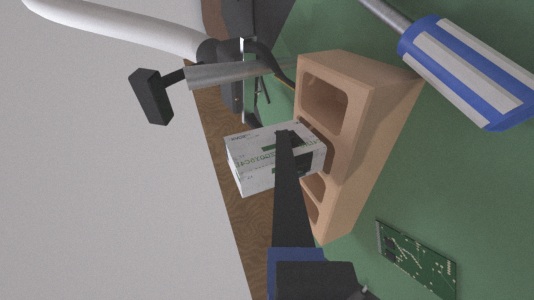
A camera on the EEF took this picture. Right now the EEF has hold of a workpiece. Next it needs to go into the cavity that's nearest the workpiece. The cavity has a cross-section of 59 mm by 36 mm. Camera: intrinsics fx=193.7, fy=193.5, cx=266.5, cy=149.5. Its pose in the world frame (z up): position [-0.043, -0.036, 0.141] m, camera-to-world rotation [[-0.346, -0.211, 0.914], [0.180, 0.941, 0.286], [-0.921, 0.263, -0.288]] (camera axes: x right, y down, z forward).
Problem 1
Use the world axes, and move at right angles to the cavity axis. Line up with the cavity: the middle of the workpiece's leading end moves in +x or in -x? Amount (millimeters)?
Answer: 2 mm -x

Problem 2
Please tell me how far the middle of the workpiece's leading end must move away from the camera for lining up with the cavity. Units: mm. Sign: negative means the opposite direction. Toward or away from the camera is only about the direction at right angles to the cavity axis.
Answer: -1

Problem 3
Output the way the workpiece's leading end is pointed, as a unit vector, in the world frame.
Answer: [0.00, 0.00, -1.00]

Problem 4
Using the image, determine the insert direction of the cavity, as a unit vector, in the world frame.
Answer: [0.00, 0.00, -1.00]

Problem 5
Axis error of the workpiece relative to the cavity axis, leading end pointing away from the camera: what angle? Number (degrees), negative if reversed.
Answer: 0

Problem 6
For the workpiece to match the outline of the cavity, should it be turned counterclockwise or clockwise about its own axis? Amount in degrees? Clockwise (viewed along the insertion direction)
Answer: 0°

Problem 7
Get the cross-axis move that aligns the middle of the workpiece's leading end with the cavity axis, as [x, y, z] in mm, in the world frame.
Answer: [-1.9, 1.5, 0.0]

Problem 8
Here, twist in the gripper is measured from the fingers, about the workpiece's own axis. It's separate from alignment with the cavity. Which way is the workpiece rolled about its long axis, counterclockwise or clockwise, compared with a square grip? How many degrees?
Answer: 2° counterclockwise

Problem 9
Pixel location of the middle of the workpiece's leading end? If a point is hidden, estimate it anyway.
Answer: [308, 143]

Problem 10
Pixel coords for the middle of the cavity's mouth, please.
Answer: [311, 144]

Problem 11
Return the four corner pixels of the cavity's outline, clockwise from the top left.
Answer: [297, 114], [334, 147], [326, 178], [295, 142]

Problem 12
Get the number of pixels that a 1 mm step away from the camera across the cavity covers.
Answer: 0.5

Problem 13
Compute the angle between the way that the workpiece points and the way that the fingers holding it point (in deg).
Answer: 67

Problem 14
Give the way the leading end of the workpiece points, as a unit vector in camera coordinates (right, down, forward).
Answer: [0.92, -0.26, 0.29]

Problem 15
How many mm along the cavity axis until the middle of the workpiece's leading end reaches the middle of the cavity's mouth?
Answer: 2 mm

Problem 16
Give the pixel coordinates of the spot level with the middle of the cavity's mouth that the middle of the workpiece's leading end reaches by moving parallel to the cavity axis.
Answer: [310, 142]

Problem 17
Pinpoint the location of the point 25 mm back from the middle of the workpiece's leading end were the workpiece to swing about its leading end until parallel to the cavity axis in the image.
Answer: [285, 150]
